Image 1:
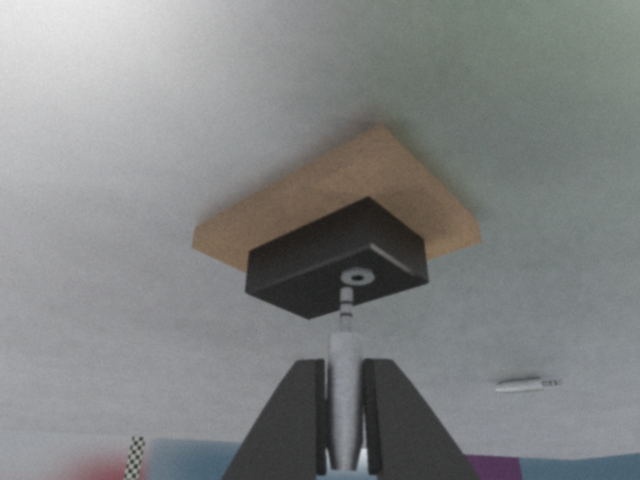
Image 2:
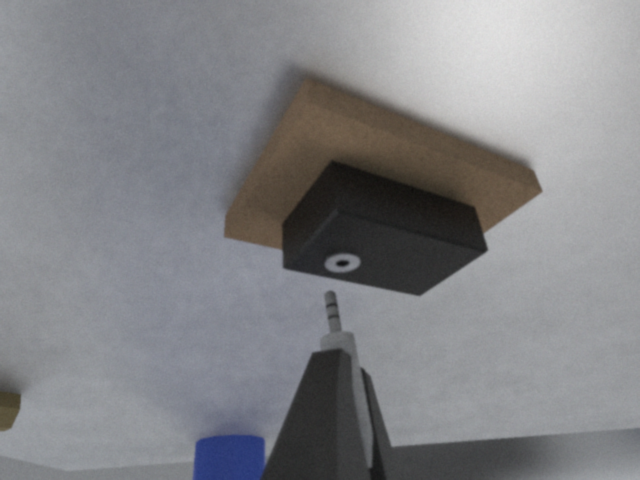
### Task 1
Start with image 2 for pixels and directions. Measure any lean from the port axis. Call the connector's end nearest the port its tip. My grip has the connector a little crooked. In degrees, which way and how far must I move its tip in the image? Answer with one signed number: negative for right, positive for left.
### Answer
-4°
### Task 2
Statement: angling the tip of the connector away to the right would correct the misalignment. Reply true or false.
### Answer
true
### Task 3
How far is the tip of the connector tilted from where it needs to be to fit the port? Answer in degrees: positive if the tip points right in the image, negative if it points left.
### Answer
-4°
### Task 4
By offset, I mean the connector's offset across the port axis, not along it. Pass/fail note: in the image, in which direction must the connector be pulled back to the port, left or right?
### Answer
Right
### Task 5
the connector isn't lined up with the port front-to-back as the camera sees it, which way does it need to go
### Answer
forward, toward the camera
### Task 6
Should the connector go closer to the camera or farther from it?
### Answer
Closer
